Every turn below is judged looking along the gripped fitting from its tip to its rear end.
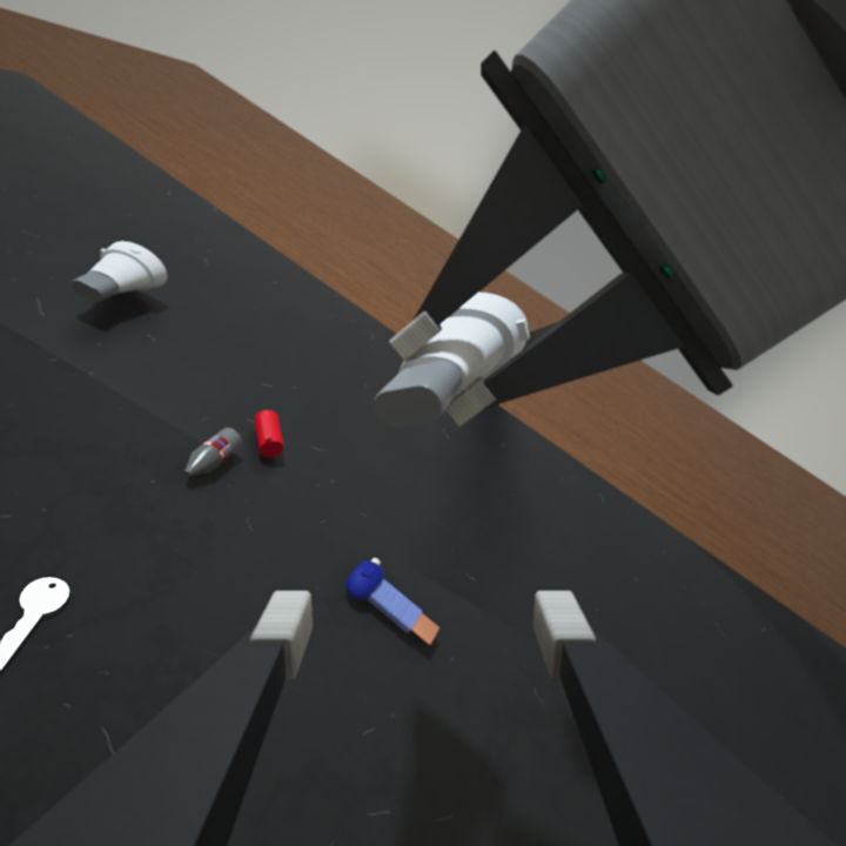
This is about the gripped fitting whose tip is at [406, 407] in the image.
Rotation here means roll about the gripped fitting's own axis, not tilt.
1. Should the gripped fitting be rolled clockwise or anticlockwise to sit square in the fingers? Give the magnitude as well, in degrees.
Anticlockwise, 24°
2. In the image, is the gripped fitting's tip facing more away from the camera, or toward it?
Toward
